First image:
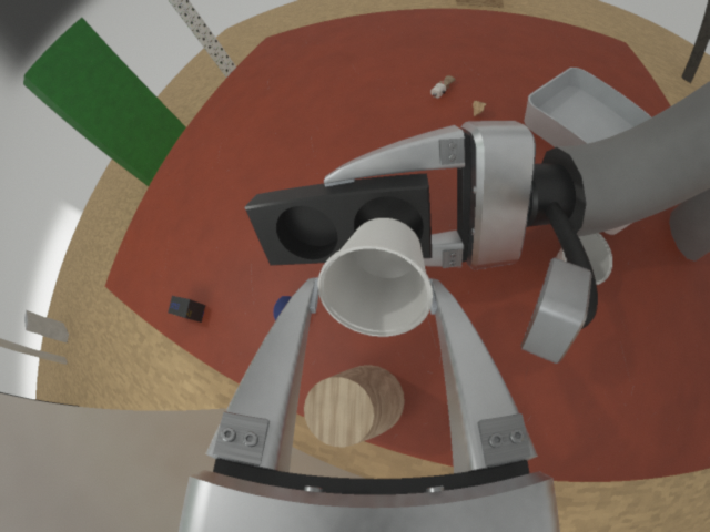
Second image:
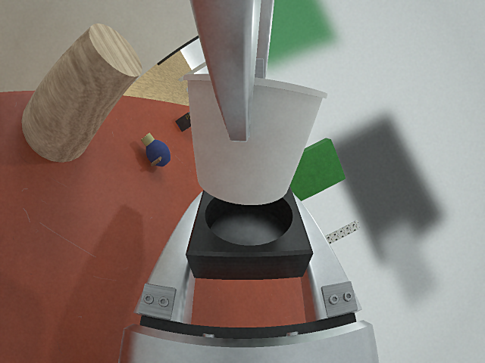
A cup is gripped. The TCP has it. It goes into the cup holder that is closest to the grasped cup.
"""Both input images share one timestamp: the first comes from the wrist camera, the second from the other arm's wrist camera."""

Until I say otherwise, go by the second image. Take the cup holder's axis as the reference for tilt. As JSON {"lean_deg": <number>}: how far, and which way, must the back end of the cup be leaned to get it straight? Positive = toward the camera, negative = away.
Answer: {"lean_deg": 3}
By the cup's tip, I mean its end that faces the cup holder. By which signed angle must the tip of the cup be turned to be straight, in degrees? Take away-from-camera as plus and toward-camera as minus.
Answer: +3°
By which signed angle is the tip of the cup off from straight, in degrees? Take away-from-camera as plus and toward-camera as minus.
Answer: -3°
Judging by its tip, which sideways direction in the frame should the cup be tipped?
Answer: Right
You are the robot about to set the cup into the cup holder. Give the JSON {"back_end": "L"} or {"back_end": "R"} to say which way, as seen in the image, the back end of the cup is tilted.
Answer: {"back_end": "R"}
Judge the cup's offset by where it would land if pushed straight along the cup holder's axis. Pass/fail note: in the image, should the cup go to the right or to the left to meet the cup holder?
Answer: To the right
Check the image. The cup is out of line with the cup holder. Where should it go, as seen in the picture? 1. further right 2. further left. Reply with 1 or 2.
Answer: 1
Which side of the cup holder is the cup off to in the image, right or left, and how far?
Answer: Left, 3 mm
